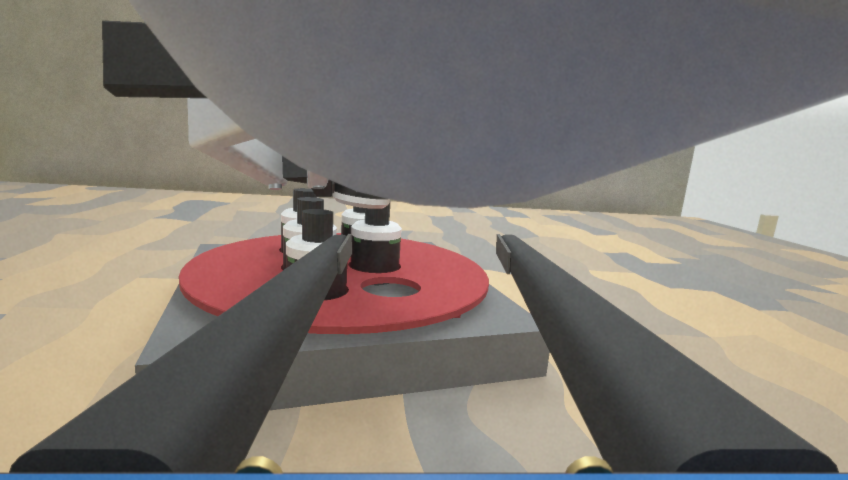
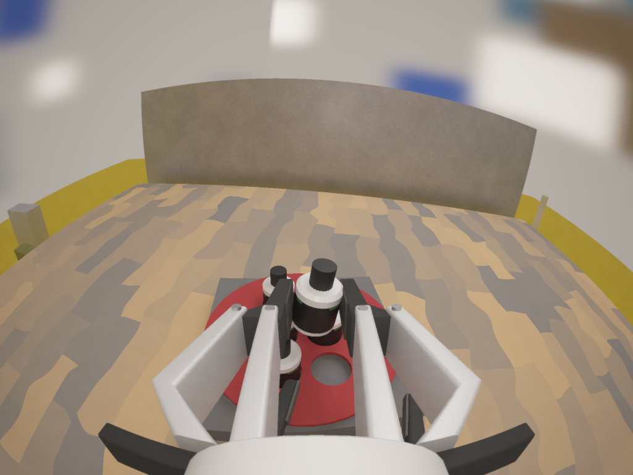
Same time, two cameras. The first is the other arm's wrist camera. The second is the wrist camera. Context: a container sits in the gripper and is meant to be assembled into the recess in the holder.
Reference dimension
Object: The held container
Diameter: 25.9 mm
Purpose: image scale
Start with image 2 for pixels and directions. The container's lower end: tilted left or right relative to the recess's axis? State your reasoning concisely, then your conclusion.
Lower end at x=312, y=322
30 mm back along its center line: x=320, y=283
If it were straight, that would be at x=315, y=283
The difference has a component of 5.0 px right
At about 1.88 px/mm, that's 5.0 / 1.88 = 2.7 mm
Its tail end leans asin(2.7 / 30) = 5° that way, so its lower end points left
Answer: left

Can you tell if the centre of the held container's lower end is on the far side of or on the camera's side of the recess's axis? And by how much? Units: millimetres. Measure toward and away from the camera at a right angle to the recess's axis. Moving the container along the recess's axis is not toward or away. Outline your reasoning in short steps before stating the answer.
Image 2: lower end at x=312, y=322, recess at x=331, y=368
Image 1: lower end at x=360, y=203, recess at x=390, y=286
Let g be the gap along the axis, d the offset away from image 2's camera, and s the offset to the right in image 2
s ≈ -15.9 mm
In image 2 it looks 25.0 mm out along the axis: 0.56 g + 0.83 d + 0.06 s = 25.0
In image 1 it looks 36.7 mm out along the axis: 0.94 g + 0.33 d + 0.01 s = 36.7
Solving: g = 37.0 mm, d = 6.3 mm
Answer: far side, 6.3 mm
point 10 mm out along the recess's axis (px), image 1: x=392, y=265
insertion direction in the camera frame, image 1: [-0.07, 0.97, 0.23]
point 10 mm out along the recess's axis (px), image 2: x=332, y=359
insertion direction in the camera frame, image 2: [-0.07, 0.88, 0.47]
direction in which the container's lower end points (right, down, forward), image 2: [-0.16, 0.87, 0.46]
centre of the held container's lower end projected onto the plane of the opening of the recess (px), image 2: x=309, y=357
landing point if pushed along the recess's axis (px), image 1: x=357, y=280

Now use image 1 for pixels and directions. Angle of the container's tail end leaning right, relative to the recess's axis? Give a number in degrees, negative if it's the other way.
5

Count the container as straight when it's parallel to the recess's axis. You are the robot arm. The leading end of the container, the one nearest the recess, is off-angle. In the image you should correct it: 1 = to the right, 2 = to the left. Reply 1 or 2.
1
